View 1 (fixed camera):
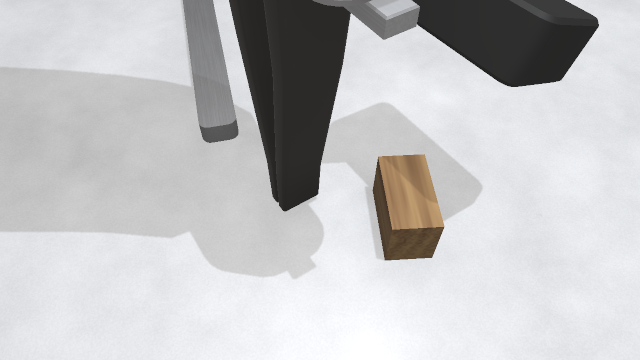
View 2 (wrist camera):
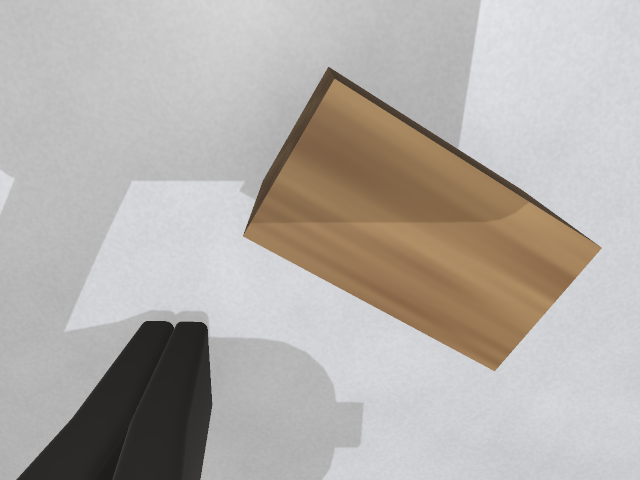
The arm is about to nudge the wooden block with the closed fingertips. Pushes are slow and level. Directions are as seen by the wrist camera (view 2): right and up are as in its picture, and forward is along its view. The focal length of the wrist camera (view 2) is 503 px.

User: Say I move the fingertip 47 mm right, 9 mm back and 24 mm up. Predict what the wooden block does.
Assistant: It slides, and turns counterclockwise by about 30° (seen from above).
